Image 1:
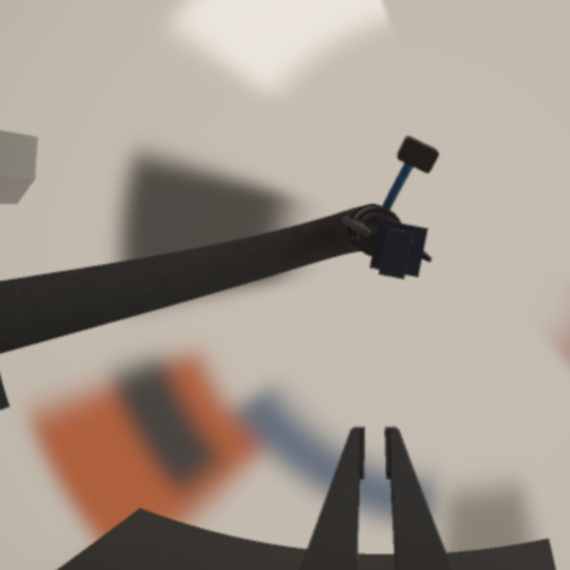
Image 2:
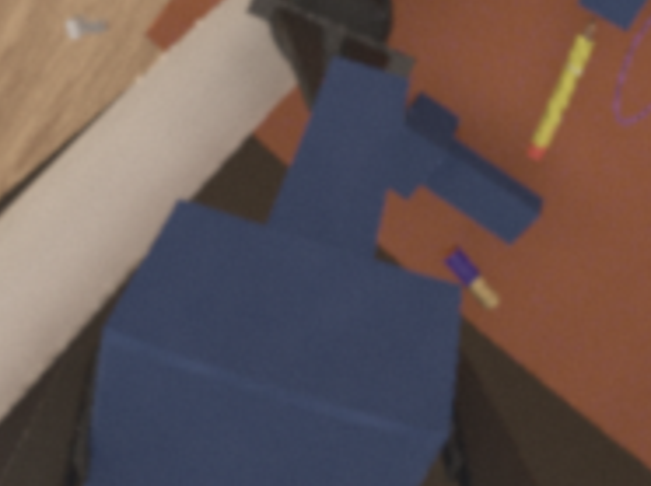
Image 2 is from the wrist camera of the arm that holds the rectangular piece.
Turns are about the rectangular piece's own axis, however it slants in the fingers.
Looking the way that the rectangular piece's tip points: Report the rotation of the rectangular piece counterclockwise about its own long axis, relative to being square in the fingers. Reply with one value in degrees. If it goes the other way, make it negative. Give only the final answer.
-12
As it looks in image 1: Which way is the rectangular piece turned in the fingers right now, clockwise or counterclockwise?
counterclockwise
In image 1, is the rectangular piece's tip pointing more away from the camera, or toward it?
toward
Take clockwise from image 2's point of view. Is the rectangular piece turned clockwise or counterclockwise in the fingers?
clockwise
